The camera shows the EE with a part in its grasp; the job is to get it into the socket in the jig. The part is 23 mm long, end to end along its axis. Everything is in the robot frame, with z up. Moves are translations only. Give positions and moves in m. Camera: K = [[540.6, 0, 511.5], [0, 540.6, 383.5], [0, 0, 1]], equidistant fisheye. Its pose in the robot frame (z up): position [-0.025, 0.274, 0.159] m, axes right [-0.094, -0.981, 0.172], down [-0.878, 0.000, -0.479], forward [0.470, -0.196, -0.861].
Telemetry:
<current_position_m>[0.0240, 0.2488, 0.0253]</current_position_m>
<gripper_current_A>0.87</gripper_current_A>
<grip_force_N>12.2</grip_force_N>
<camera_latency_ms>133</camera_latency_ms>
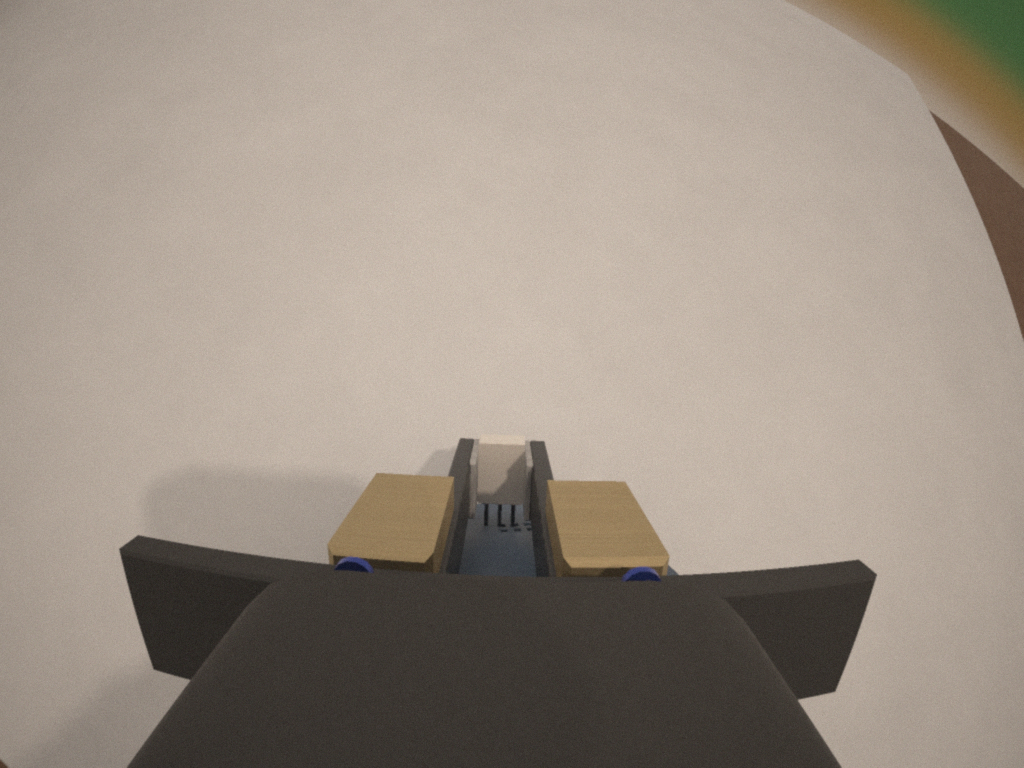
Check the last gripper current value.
0.87 A
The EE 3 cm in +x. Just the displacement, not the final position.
[0.0300, 0.0000, 0.0000]
